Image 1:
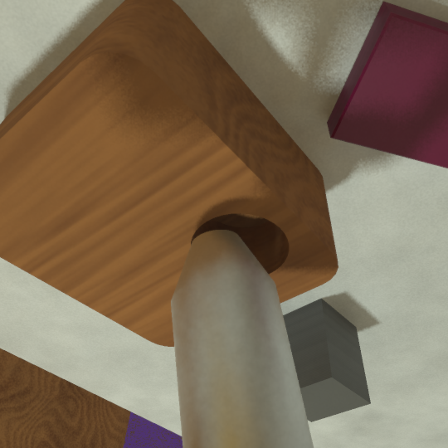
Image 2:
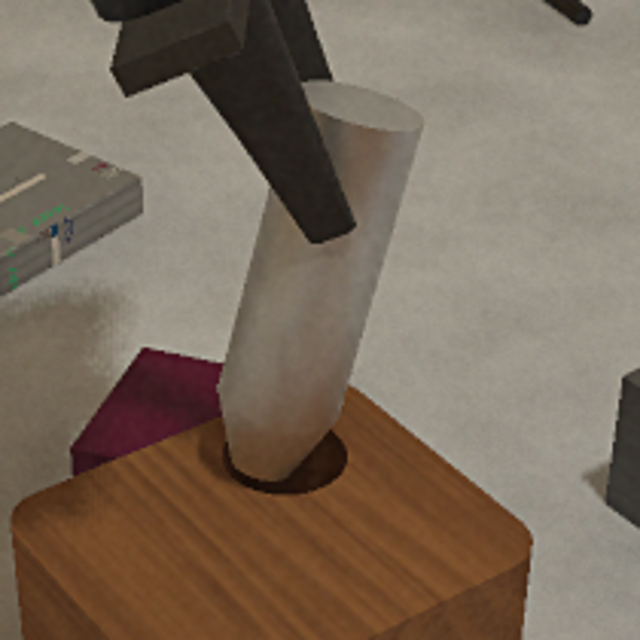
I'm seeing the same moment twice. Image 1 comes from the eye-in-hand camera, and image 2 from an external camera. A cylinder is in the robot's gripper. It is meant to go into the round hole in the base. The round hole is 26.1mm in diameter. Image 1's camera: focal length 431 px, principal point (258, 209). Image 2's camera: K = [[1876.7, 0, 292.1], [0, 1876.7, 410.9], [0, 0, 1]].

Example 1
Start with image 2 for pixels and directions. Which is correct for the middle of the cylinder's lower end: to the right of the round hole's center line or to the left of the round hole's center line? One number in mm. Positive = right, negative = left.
-4.9
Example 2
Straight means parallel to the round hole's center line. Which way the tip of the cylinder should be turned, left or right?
It should be turned to the right.
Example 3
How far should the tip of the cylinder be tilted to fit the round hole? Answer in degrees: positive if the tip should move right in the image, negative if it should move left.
+14°
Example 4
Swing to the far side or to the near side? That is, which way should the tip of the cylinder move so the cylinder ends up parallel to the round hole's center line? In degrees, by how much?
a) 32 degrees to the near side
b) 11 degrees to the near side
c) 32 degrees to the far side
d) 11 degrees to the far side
d
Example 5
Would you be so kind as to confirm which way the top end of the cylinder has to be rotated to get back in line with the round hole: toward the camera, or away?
Toward
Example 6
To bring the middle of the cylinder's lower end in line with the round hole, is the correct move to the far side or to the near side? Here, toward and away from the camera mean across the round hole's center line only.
far side
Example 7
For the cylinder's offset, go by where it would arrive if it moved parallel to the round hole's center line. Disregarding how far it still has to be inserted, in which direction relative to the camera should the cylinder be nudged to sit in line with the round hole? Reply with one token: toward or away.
away
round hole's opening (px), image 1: (240, 249)
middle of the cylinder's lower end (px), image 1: (215, 242)
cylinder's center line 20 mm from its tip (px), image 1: (227, 317)
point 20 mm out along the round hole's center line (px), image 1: (237, 313)
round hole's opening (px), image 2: (284, 455)
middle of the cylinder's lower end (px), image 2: (260, 465)
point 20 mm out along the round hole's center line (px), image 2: (285, 376)
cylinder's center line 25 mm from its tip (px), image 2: (290, 356)
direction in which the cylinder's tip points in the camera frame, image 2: [-0.24, 0.87, 0.43]
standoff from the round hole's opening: 2.0 mm
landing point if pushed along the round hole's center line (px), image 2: (260, 472)
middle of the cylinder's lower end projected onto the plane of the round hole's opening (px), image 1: (216, 237)
